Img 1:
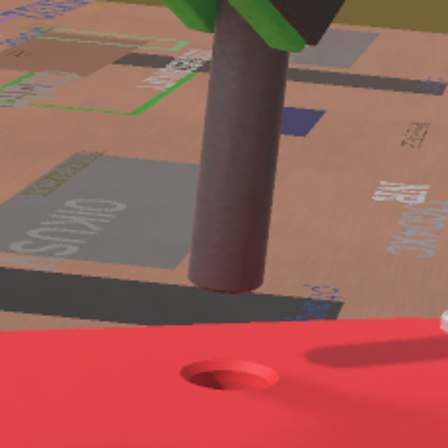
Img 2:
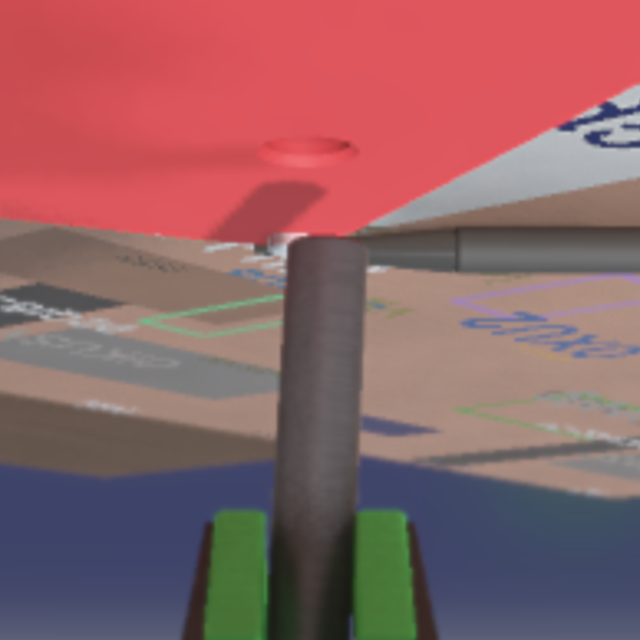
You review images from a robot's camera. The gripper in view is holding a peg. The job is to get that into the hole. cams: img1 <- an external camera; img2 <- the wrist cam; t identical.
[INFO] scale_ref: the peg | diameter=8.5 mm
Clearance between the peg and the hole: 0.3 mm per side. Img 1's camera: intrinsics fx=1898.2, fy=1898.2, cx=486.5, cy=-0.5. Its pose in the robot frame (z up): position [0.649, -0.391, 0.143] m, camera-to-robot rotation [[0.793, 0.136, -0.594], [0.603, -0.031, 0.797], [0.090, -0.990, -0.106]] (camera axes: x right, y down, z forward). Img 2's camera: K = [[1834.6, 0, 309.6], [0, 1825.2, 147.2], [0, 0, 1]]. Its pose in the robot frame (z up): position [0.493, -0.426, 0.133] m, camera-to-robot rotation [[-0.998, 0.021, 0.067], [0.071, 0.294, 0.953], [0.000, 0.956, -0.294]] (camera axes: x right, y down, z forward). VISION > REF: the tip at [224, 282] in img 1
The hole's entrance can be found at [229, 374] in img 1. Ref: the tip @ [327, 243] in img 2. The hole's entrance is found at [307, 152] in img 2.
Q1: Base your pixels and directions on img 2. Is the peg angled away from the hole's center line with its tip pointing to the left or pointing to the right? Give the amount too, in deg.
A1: 3.0° right
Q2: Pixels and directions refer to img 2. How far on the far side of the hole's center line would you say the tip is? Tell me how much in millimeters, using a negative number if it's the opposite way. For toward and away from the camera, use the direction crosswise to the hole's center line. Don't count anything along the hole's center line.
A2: 0.1
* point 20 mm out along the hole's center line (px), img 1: [243, 199]
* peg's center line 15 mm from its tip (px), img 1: [239, 152]
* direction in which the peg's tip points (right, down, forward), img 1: [-0.13, 0.98, 0.14]
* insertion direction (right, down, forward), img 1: [-0.09, 0.99, 0.11]
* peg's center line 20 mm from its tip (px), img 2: [318, 435]
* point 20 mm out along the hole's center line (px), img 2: [307, 338]
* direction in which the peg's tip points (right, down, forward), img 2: [0.05, -0.95, 0.29]
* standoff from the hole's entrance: 10.0 mm
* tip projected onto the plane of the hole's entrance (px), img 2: [327, 152]
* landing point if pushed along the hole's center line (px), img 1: [218, 369]
